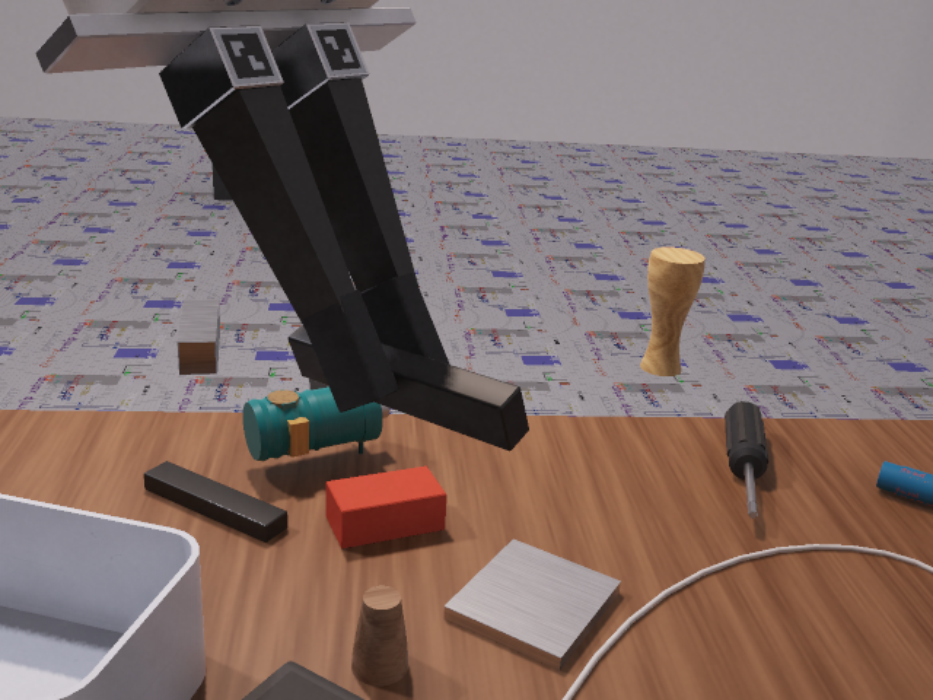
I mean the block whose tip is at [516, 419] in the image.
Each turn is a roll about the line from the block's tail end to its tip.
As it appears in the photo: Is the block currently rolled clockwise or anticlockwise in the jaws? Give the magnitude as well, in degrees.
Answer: anticlockwise, 20 deg
